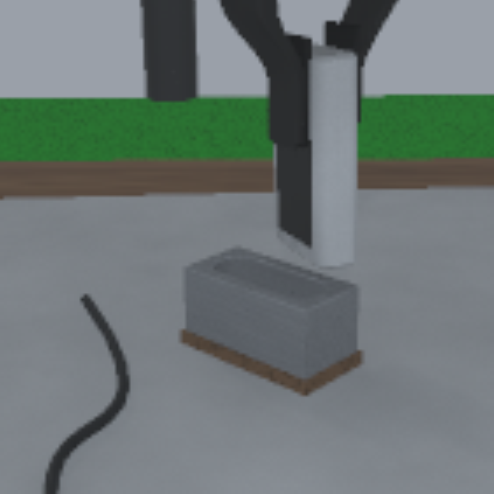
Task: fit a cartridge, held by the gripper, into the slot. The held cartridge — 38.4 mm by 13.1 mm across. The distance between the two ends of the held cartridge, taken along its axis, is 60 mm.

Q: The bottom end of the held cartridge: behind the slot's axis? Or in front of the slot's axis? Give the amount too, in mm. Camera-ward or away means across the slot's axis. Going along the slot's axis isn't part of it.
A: Can't tell exactly from this view: probably between 4.0 mm behind and 15.0 mm behind. A closer look or another angle would help.

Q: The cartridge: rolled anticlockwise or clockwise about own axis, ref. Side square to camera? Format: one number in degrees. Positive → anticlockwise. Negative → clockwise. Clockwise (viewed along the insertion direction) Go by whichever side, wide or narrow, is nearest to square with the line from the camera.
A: 25

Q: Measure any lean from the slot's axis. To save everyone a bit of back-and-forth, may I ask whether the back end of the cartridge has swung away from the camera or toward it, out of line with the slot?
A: Away

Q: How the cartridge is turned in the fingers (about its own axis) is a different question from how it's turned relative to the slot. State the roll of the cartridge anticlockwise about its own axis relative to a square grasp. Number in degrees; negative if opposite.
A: -27

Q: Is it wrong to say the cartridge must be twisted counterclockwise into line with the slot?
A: No

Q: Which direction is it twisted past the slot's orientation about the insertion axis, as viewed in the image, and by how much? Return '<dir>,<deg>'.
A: clockwise,25

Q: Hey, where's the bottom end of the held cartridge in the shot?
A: x=315, y=250

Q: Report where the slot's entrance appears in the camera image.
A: x=268, y=275

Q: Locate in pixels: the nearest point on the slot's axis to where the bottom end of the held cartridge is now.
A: x=268, y=262

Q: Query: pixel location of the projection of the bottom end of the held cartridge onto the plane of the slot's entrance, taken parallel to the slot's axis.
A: x=314, y=263
